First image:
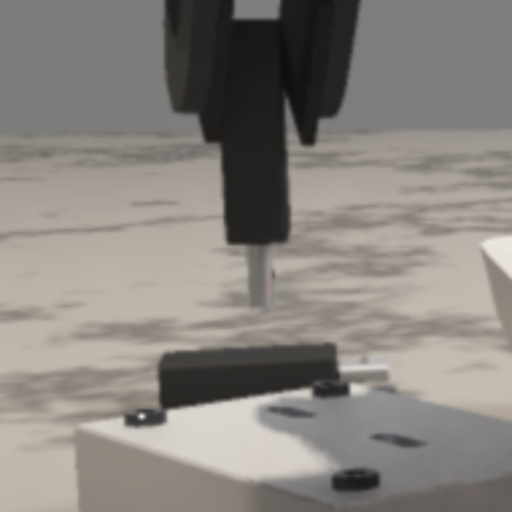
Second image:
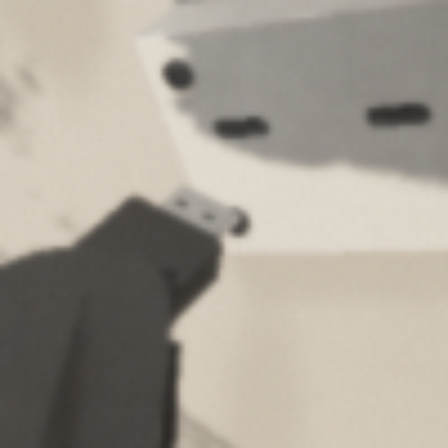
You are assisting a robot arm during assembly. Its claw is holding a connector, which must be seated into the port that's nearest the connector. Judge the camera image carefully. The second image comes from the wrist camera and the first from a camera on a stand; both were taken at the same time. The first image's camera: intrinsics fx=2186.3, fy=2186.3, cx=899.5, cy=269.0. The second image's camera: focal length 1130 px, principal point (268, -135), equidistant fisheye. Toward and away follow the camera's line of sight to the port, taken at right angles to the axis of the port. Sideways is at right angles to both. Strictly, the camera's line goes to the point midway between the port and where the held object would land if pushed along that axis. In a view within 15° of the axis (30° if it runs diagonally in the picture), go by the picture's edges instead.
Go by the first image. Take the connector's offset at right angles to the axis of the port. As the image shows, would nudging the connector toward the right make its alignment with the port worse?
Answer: No
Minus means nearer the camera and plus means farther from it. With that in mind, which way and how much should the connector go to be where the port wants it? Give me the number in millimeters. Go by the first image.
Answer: +3 mm
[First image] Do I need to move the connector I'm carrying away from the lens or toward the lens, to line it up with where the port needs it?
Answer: I need to move it away from the lens.
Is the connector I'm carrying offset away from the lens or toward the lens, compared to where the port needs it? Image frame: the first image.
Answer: It's offset toward the lens.
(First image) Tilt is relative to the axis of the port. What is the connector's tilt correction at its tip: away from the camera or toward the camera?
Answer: The tip needs 2° away from the camera.
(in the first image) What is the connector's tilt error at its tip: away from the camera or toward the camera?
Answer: The tip is off by 2° toward the camera.
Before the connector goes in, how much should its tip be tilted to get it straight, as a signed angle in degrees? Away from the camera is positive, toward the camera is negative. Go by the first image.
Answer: +2°
